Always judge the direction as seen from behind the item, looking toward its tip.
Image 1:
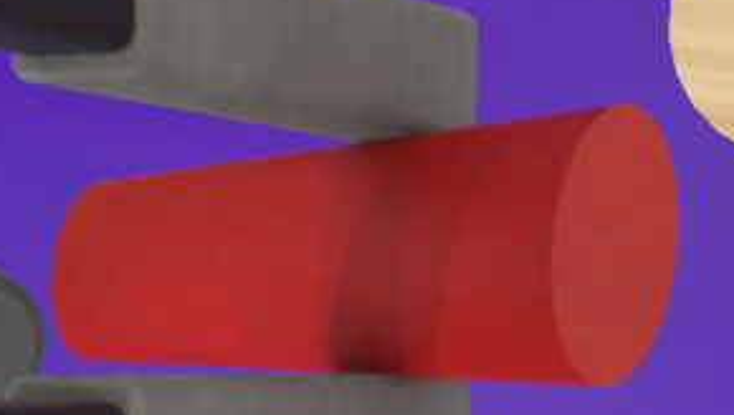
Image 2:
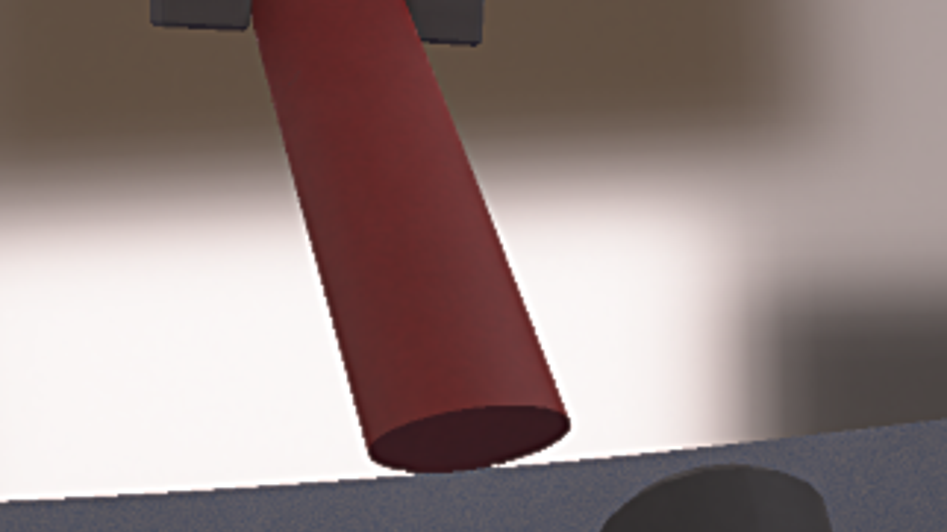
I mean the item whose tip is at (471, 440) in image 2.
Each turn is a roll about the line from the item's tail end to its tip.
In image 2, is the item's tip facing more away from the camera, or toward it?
toward
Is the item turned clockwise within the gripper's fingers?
yes
